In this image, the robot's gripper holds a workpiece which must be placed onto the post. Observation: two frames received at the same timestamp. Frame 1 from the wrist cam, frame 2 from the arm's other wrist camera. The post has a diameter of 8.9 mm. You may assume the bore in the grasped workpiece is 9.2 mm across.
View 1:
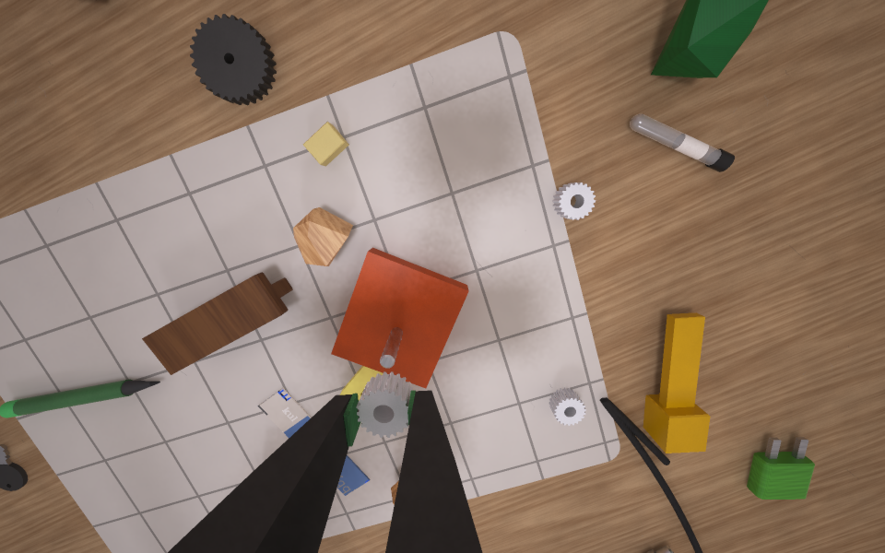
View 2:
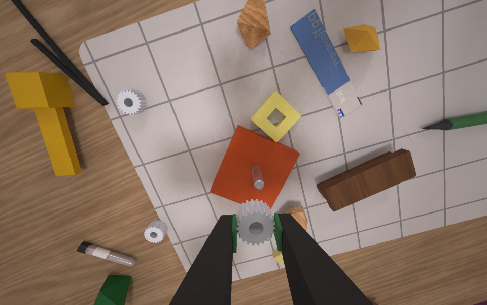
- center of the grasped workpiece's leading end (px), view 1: [389, 394]
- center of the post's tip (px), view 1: [386, 362]
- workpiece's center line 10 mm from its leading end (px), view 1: [385, 407]
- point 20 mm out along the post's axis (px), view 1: [380, 380]
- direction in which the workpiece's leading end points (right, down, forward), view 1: [0.03, -0.25, 0.97]
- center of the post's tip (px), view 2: [259, 185]
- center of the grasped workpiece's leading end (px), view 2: [253, 214]
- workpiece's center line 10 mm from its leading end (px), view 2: [255, 223]
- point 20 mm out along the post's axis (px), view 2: [262, 196]
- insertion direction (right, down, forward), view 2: [-0.02, -0.27, 0.96]
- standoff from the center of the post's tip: 39.2 mm
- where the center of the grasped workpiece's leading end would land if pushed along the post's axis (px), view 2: [250, 189]
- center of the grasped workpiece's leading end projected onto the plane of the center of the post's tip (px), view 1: [399, 356]
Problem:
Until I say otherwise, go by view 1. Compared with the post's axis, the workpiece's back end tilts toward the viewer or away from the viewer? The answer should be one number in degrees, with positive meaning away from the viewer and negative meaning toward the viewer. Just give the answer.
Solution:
2
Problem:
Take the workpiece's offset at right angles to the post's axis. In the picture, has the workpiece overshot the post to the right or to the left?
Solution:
It has overshot to the right.
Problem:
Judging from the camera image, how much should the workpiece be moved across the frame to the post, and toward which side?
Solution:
6.4 mm toward the left
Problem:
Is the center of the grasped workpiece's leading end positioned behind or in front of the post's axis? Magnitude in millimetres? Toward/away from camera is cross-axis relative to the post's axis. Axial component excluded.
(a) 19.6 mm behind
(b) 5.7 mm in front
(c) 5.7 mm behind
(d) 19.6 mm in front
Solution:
b
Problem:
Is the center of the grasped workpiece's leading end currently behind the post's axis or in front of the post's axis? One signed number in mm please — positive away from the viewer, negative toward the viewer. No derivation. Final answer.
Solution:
-5.7
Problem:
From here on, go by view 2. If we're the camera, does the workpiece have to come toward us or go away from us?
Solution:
toward us
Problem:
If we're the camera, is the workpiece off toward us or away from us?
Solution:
away from us
